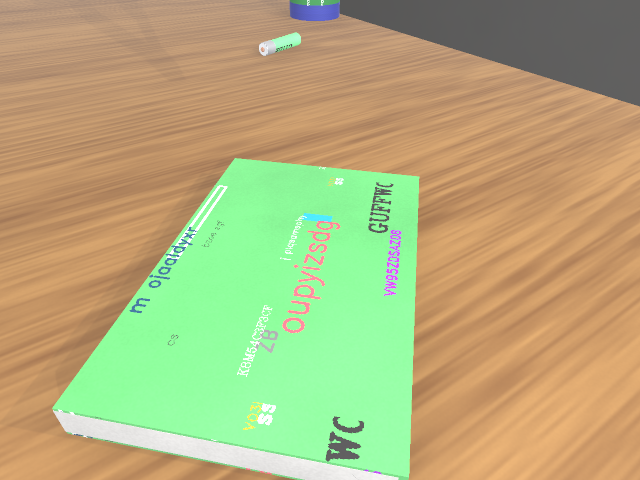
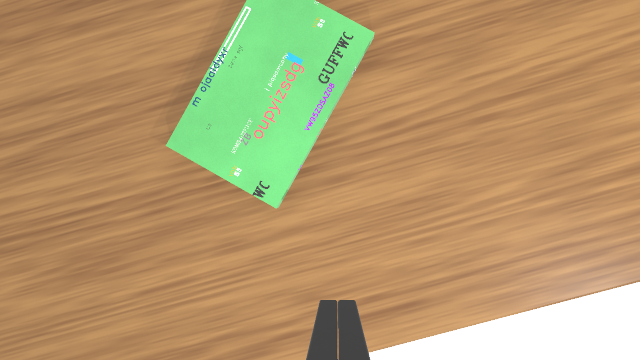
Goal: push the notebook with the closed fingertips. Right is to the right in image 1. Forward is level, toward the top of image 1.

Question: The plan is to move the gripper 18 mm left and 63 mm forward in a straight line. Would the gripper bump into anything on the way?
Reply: No
